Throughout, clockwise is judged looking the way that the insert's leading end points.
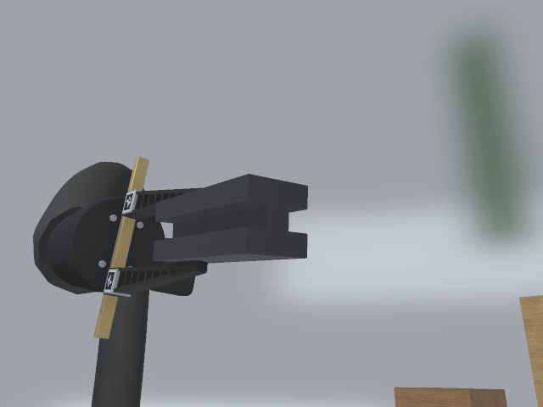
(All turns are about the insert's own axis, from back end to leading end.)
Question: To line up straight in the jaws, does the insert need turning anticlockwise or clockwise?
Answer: Anticlockwise
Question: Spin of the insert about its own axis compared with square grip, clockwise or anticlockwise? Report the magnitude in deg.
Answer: Clockwise, 9°
